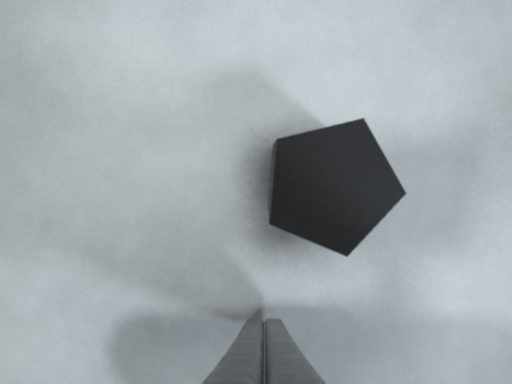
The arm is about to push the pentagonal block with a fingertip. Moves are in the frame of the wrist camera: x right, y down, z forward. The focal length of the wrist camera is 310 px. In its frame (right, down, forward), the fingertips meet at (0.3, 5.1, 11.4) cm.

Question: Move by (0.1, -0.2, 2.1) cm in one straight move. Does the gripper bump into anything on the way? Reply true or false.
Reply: true

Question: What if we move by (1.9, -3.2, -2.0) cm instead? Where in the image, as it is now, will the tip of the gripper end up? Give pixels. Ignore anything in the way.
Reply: (327, 254)
